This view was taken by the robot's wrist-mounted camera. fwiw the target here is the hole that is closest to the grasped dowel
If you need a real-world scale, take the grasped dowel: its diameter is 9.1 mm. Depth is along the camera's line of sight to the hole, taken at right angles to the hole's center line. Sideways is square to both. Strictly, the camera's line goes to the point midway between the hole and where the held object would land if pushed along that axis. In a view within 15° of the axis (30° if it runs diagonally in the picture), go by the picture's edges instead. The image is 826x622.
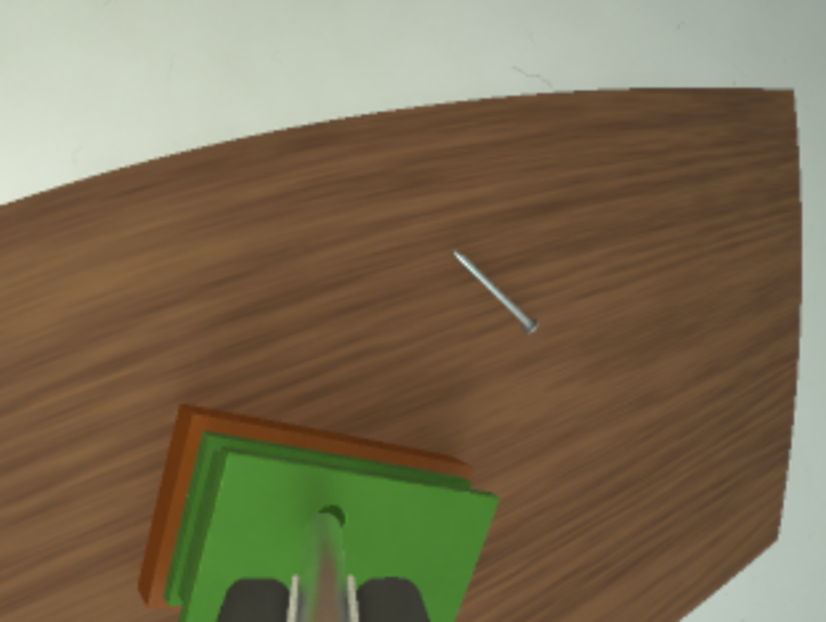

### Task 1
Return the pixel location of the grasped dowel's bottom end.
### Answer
[322, 530]
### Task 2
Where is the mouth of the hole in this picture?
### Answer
[329, 523]
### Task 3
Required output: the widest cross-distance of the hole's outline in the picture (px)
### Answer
37
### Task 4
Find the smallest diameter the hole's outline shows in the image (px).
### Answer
29
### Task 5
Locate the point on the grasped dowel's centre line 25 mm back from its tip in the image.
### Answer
[323, 563]
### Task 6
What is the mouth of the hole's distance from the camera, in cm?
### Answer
18.1 cm
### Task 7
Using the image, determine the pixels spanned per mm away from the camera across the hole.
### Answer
3.1
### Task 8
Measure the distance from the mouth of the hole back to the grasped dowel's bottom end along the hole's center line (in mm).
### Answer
4
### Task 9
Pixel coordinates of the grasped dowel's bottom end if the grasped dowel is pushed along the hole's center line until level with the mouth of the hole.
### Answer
[316, 524]
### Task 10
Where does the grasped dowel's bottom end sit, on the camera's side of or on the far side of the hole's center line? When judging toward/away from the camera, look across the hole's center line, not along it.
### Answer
Camera's side
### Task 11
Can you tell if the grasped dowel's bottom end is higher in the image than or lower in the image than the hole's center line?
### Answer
Lower
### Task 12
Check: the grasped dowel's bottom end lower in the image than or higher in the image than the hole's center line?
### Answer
Lower
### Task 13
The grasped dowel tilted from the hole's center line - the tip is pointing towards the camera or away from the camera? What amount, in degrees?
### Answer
26° away
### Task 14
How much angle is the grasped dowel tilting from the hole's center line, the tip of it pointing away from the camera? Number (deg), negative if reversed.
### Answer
26
